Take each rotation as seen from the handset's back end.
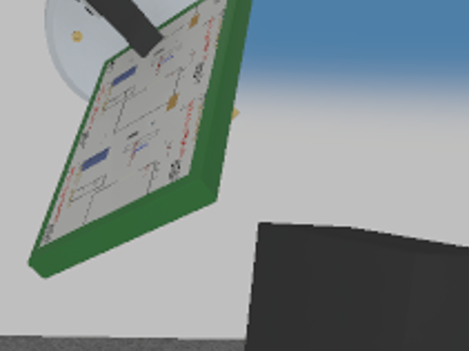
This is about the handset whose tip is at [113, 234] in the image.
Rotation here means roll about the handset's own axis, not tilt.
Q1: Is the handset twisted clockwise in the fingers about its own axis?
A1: No
